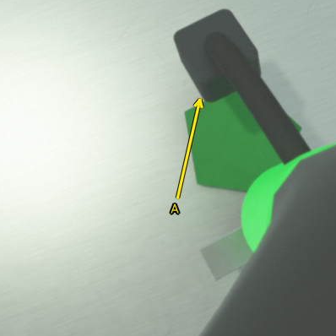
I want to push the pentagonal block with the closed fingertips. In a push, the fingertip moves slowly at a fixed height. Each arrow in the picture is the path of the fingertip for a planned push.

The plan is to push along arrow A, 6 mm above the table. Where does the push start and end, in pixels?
From [177, 197] to [199, 99]

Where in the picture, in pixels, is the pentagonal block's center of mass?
[239, 139]

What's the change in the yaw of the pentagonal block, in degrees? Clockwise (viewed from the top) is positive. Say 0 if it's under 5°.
49
